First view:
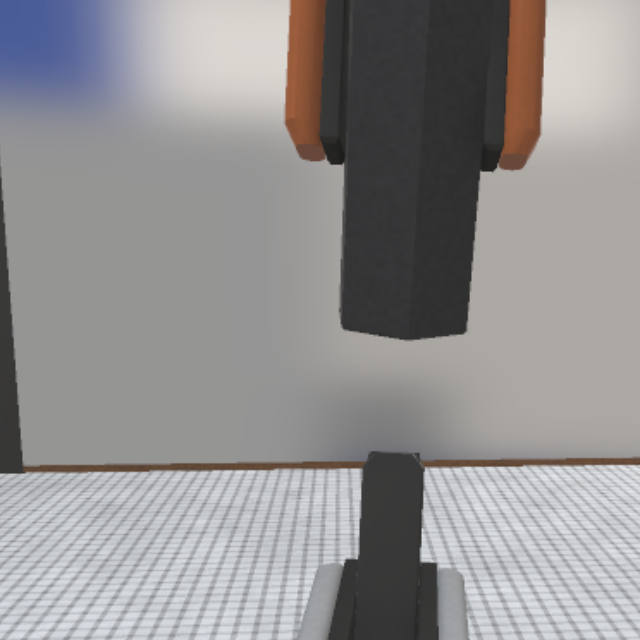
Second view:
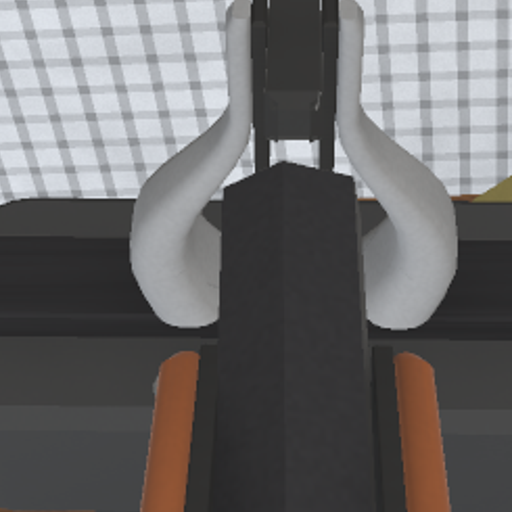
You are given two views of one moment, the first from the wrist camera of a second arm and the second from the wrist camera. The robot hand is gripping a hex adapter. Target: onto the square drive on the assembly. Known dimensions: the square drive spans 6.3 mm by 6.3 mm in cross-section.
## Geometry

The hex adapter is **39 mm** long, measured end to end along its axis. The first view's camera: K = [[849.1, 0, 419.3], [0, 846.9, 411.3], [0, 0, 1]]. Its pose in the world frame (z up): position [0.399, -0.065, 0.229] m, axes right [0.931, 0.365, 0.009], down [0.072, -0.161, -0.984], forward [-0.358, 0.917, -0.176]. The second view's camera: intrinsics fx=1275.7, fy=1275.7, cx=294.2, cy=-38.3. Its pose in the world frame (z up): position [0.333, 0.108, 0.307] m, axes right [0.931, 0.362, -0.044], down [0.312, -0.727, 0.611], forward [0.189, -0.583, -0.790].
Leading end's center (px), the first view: (400, 324)
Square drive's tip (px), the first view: (394, 452)
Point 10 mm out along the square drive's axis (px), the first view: (399, 357)
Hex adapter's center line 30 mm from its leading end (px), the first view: (419, 12)
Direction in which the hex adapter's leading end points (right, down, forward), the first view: [-0.07, 0.94, 0.33]
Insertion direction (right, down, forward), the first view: [-0.05, 1.00, -0.02]
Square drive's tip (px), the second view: (293, 123)
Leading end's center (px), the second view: (292, 200)
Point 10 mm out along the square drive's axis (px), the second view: (293, 178)
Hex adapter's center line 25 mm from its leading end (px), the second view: (296, 452)
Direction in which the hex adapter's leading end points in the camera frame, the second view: [-0.01, -0.73, 0.69]
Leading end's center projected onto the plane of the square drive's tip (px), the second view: (293, 123)
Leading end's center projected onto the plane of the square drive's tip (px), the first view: (394, 452)
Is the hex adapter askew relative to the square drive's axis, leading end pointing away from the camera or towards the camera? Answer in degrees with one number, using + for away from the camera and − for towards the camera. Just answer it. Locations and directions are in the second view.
-19.9
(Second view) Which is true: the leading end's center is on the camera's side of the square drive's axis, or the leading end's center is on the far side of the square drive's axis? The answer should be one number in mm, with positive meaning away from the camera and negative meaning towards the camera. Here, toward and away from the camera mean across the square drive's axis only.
0.0
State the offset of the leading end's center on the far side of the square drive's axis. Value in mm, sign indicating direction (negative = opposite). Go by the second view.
0.0
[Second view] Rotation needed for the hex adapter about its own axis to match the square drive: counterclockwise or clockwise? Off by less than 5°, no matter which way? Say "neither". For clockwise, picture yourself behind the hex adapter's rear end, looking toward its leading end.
Clockwise
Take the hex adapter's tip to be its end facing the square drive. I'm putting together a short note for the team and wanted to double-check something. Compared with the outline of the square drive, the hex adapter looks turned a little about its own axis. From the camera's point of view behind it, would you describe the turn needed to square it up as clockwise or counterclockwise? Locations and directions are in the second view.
Clockwise
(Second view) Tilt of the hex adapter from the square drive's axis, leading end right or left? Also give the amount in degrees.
Left, 1.3°
